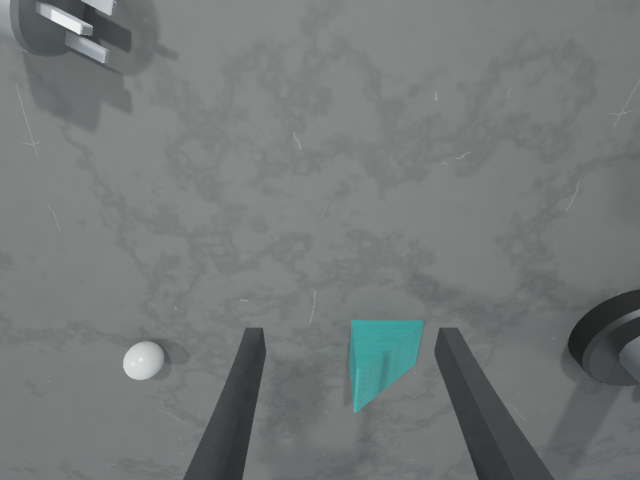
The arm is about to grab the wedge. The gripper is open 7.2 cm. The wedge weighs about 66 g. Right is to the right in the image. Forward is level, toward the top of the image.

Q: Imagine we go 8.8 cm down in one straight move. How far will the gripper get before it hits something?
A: All the way
